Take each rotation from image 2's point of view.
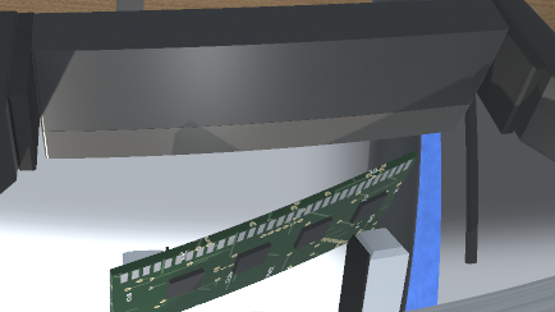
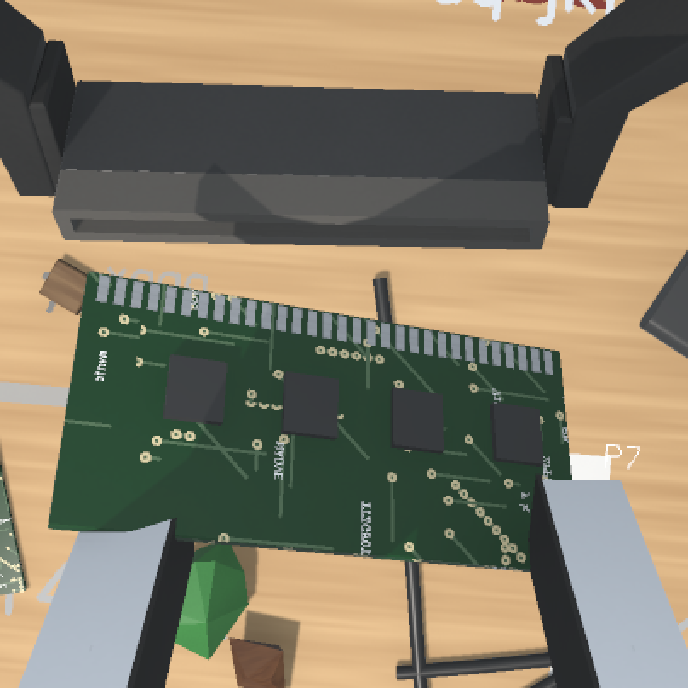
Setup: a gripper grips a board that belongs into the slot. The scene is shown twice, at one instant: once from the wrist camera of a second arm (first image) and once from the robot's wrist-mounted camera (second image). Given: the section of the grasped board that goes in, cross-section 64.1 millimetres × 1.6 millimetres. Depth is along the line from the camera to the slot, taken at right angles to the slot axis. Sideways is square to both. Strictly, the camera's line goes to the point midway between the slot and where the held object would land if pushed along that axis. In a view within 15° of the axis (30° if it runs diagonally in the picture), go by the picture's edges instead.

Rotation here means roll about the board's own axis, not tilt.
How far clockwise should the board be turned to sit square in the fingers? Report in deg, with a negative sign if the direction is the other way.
-18
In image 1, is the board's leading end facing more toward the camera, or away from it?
Toward
